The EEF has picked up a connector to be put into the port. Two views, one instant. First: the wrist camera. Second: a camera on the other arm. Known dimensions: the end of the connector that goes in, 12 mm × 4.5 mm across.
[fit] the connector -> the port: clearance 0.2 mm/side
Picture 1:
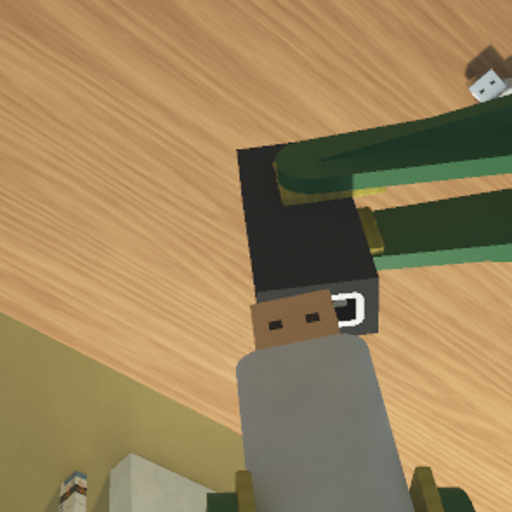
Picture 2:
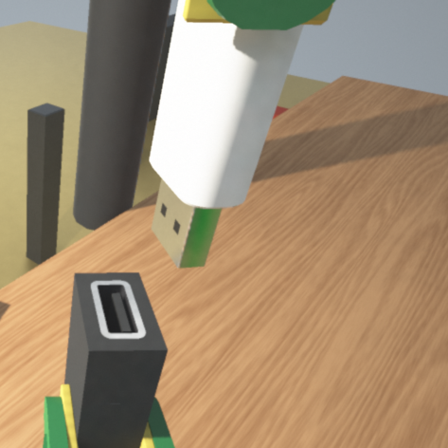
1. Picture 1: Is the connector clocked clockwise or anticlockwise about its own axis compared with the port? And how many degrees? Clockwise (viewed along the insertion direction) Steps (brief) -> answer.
Across its tip, its midline runs from x=252, y=315 to x=331, y=298
Matched to the port, that would run from x=251, y=311 to x=331, y=302
So it's rolled about 6° anticlockwise
Answer: 6 deg anticlockwise
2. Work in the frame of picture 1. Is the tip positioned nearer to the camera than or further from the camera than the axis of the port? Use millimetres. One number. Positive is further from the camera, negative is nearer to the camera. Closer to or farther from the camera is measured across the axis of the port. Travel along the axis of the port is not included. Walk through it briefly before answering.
Picture 1: tip at x=291, y=307, port at x=318, y=313
Picture 2: tip at x=176, y=247, port at x=116, y=307
Let g be the gap along the axis, d the offset away from picture 1's camera, and s the offset to the right in picture 1
s ≈ -3.9 mm
In picture 1 it looks -1.7 mm out along the axis: 0.67 g + 0.74 d + 0.02 s = -1.7
In picture 2 it looks 11.6 mm out along the axis: 0.76 g - 0.25 d - 0.6 s = 11.6
Solving: g = 8.8 mm, d = -10.2 mm
Answer: -10.2
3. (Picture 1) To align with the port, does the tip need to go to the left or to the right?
Right
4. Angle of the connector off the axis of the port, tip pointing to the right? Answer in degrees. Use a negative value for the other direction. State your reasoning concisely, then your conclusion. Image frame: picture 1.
Tip at x=291, y=307
30 mm back along its center line: x=321, y=468
If it were straight, that would be at x=321, y=468
The difference has a component of 0.0 px to the left
At about 8.32 px/mm, that's 0.0 / 8.32 = 0.0 mm
Its tail end leans asin(0.0 / 30) = 0° that way
Answer: 0
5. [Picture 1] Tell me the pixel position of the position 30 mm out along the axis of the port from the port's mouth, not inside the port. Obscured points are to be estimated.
x=351, y=457
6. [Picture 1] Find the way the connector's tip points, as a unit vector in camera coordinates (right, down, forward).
[-0.02, -0.63, 0.78]
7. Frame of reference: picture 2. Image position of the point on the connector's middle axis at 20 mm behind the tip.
x=206, y=128
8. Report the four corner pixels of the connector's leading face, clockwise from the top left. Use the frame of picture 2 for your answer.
x=150, y=229, x=174, y=227, x=205, y=267, x=177, y=269
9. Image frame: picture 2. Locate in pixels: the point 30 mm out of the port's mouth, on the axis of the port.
x=146, y=132
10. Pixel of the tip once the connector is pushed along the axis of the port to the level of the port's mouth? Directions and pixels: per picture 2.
x=165, y=288
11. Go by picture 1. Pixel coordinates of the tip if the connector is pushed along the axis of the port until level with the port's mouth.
x=284, y=270
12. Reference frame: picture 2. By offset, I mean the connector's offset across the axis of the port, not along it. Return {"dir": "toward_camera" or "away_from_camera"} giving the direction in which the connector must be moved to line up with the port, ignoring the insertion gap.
{"dir": "toward_camera"}
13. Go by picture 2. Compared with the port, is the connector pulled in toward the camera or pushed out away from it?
Pushed out
